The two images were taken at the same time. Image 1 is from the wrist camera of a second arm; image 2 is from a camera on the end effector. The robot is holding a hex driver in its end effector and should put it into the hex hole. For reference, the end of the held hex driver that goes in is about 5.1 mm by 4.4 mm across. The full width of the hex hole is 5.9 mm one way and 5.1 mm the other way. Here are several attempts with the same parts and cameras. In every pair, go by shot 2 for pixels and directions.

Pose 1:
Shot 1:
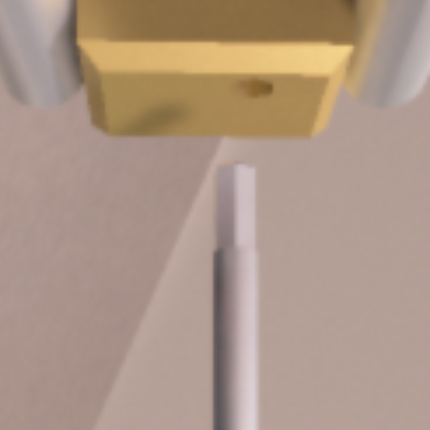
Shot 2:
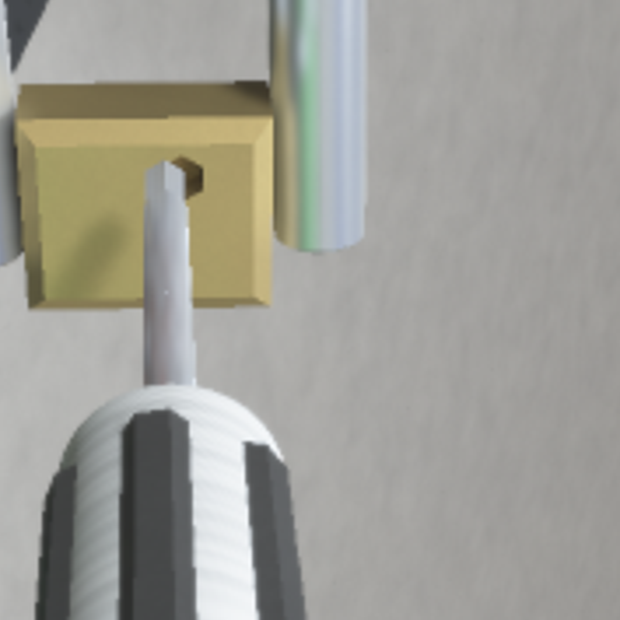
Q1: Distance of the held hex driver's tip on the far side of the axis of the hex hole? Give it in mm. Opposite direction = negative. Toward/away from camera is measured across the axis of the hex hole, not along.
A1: -4

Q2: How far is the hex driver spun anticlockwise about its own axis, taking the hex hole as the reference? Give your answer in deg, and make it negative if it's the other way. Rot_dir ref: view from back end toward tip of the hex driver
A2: 0

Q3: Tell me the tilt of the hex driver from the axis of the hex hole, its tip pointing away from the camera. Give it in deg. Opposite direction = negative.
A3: 0

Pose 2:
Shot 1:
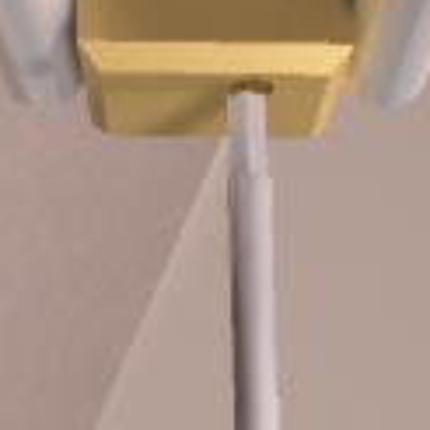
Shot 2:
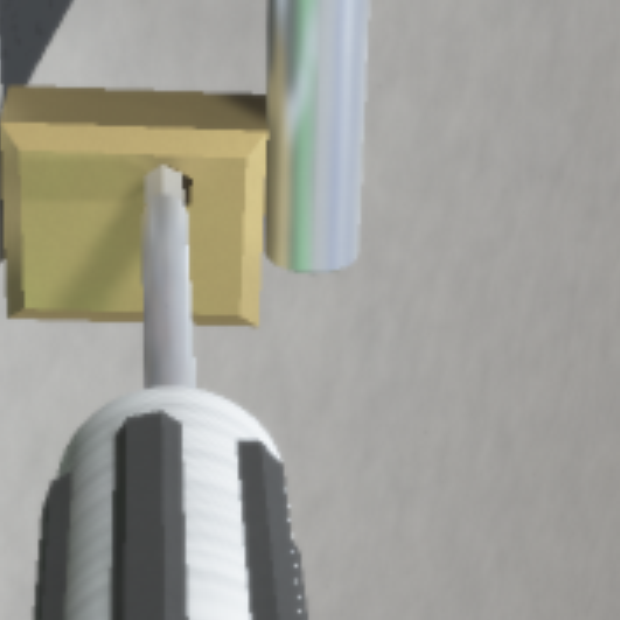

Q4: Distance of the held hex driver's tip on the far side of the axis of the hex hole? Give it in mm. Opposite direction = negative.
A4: -1

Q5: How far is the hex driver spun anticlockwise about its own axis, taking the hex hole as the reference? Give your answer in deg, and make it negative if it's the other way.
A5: 5
